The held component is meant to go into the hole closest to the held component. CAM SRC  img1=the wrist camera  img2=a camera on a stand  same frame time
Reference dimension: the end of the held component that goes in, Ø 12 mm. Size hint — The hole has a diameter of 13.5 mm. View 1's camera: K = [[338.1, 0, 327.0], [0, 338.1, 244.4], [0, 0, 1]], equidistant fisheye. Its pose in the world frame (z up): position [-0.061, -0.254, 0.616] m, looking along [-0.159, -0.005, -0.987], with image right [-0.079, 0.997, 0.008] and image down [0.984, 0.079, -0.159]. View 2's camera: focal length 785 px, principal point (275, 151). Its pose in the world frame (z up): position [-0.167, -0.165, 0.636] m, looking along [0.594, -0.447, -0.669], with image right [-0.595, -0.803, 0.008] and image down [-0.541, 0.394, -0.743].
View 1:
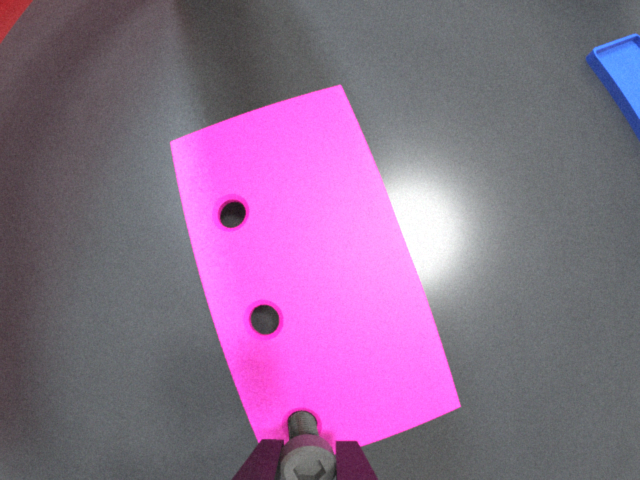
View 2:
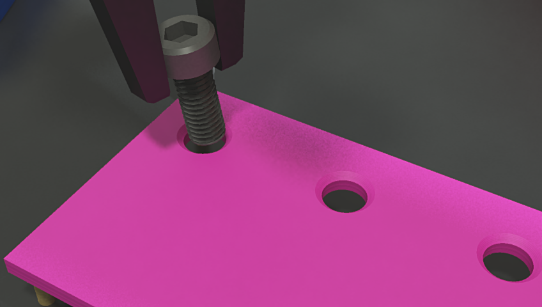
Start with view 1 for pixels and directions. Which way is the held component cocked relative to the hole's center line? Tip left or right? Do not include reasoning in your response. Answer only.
left

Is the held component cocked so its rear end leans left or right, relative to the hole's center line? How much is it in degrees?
right, 8°

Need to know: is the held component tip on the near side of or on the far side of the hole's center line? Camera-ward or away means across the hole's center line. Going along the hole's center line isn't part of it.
near side

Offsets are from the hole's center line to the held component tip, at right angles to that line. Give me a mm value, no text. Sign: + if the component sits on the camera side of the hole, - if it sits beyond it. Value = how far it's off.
2.0

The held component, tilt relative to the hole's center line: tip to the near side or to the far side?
near side

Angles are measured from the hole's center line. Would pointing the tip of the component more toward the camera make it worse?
Yes
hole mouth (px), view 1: (301, 425)
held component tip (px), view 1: (301, 423)
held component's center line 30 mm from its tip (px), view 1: (307, 458)
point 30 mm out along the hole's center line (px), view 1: (296, 455)
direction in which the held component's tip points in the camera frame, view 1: [-0.13, 0.09, 0.99]
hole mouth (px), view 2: (204, 135)
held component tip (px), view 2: (207, 133)
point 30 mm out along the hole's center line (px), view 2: (199, 56)
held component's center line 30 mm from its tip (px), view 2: (187, 56)
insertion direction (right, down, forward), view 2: [-0.01, 0.74, 0.67]
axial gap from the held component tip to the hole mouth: 2.2 mm
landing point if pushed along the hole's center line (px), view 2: (208, 138)
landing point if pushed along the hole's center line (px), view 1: (302, 421)

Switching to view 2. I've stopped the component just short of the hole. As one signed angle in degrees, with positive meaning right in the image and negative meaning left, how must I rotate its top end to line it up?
8°
